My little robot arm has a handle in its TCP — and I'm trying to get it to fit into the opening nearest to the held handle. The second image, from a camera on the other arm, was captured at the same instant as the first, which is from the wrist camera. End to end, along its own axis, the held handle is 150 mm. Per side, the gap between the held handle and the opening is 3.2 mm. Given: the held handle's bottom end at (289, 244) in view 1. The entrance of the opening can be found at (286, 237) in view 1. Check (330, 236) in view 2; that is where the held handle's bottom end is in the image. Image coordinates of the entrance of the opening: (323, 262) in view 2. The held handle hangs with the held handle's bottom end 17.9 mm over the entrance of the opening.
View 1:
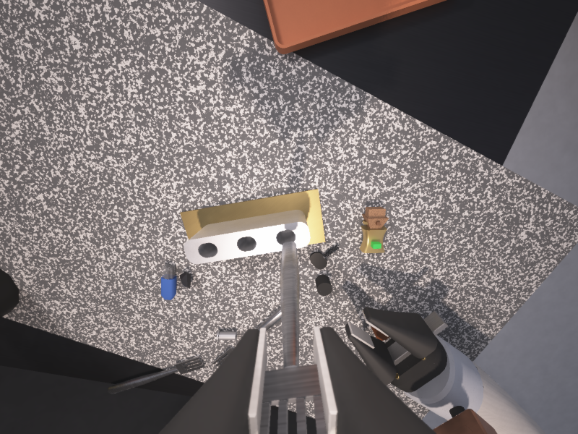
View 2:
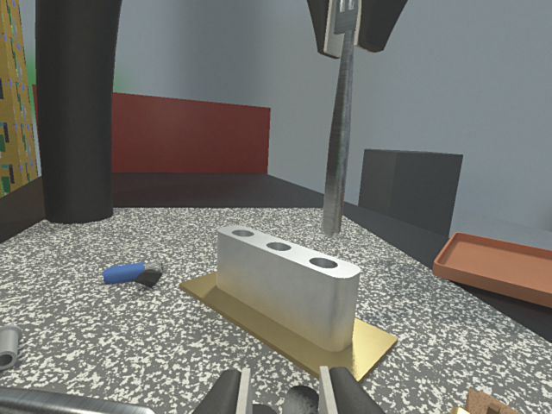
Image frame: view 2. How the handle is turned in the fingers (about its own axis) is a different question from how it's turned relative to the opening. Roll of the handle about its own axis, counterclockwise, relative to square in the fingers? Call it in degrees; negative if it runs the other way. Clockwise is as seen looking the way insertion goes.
+9
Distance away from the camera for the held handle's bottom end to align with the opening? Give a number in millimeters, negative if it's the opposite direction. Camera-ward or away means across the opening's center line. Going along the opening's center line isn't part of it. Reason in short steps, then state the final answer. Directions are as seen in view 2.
View 2: leading end at (330, 236), opening at (323, 262)
View 1: leading end at (289, 244), opening at (286, 237)
Let g be the gap along the axis, d the offset away from view 2's camera, and s the offset to the right in view 2
s ≈ 2.7 mm
In view 2 it looks 16.1 mm out along the axis: 0.93 g + 0.38 d = 16.1
In view 1 it looks 5.7 mm out along the axis: 0.36 g - 0.67 d - 0.64 s = 5.7
Solving: g = 17.9 mm, d = -1.5 mm
Answer: +1.5
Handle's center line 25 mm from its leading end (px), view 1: (289, 257)
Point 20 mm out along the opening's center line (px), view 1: (285, 246)
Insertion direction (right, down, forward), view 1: [0.00, -0.27, 0.96]
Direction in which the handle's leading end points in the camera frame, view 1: [-0.01, -0.27, 0.96]
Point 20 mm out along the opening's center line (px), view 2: (326, 231)
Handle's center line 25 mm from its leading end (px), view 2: (334, 195)
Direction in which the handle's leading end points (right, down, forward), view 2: [-0.06, 0.97, 0.22]
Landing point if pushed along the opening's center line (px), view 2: (327, 264)
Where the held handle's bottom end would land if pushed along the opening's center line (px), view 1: (289, 236)
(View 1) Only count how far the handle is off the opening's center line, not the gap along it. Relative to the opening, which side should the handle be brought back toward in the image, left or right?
Left
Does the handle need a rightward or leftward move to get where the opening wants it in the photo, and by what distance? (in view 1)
Leftward, 2.9 mm
